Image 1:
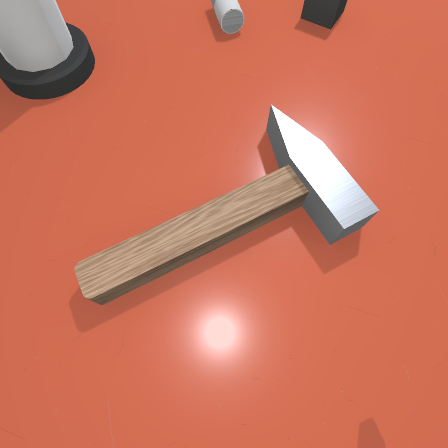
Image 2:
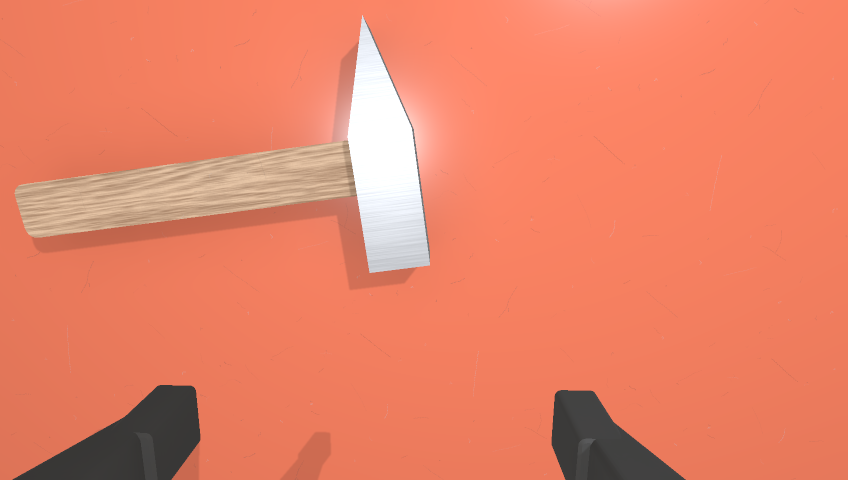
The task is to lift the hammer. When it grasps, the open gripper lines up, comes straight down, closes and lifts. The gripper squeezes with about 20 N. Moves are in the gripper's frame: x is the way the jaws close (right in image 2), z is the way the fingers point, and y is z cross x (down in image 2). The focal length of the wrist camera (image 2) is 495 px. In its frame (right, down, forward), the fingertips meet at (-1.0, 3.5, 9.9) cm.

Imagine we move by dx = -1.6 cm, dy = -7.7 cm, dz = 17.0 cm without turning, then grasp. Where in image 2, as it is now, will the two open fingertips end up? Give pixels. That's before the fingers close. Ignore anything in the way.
(306, 87) and (447, 88)

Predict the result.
It swings in the fingers, since they grip too far from its center of mass.

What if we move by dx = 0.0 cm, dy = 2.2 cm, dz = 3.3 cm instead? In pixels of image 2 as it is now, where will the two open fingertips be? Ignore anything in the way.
(261, 419) and (517, 422)

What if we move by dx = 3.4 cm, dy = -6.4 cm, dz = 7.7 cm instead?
(391, 106) and (609, 108)

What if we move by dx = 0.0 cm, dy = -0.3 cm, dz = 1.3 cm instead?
(224, 370) and (539, 374)

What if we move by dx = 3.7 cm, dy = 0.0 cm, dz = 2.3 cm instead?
(390, 363) and (679, 367)

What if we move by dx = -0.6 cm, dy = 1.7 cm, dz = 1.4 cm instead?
(207, 444) and (508, 448)

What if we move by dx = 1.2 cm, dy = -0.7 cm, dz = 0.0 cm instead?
(256, 380) and (615, 385)

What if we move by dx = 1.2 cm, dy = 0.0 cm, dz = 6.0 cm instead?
(322, 308) and (544, 311)
